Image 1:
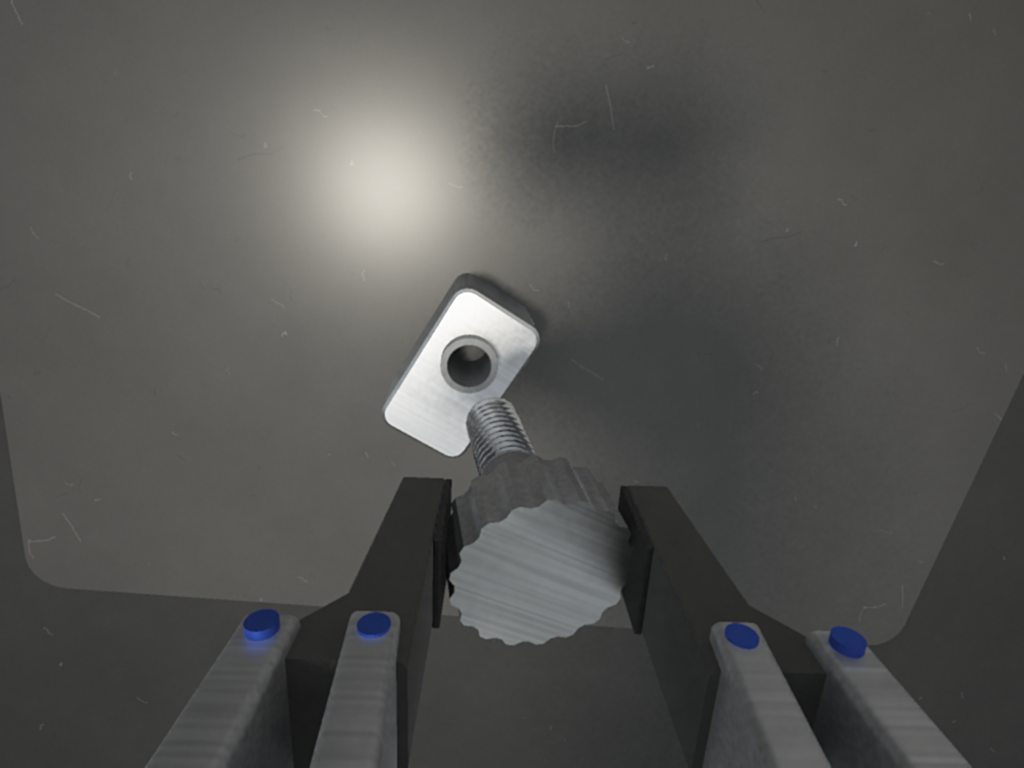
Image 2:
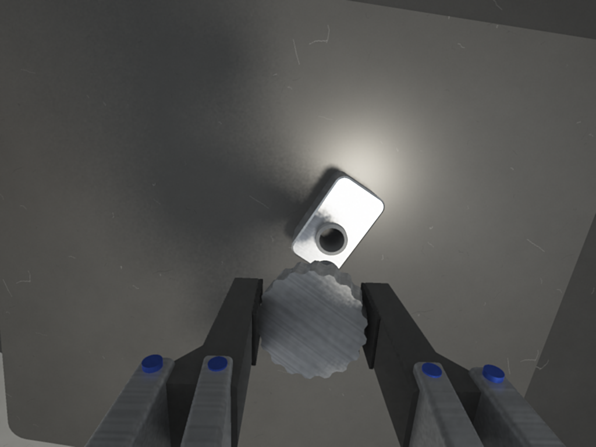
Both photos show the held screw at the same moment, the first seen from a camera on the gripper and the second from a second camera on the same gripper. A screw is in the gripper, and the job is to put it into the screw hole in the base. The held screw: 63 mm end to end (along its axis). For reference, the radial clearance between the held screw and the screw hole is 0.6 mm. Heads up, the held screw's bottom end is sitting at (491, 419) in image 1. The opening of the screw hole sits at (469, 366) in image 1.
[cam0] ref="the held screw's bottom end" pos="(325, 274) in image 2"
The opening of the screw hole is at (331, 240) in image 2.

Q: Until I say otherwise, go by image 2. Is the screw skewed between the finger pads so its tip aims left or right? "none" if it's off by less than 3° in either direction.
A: right
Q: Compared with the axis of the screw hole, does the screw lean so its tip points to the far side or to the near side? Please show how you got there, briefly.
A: Tip at (325, 274)
50 mm back along its center line: (314, 311)
If it were straight, that would be at (331, 326)
The difference has a component of 16.5 px to the near side
At about 2.39 px/mm, that's 16.5 / 2.39 = 6.9 mm
Its tail end leans asin(6.9 / 50) = 8° that way, so its tip points to the far side
Answer: far side
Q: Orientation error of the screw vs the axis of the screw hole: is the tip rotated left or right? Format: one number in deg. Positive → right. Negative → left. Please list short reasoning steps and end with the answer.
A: Tip at (325, 274)
50 mm back along its center line: (314, 311)
If it were straight, that would be at (331, 326)
The difference has a component of 14.2 px left
At about 2.65 px/mm, that's 14.2 / 2.65 = 5.4 mm
Its tail end leans asin(5.4 / 50) = 6° that way, so its tip points right
Answer: 6
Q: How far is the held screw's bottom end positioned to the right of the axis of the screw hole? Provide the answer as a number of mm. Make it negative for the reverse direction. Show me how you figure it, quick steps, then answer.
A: Tip at (325, 274), screw hole at (331, 240)
Gap along the axis ≈ 55.4 mm
Pushed straight in, it lands at (322, 242)
Its miss has a component of 10.0 px left
Scale that way ≈ 1.47 px/mm
Offset = 10.0 / 1.47 = 6.8 mm
Answer: -6.8
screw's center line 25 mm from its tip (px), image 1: (508, 468)
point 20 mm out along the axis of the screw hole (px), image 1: (469, 384)
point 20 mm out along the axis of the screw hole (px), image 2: (333, 249)
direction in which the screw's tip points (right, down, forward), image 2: [0.17, -0.13, 0.98]
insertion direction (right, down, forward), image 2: [0.04, -0.25, 0.97]
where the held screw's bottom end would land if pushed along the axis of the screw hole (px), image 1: (486, 362)
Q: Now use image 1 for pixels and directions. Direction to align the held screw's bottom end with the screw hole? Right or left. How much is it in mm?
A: 6.7 mm left
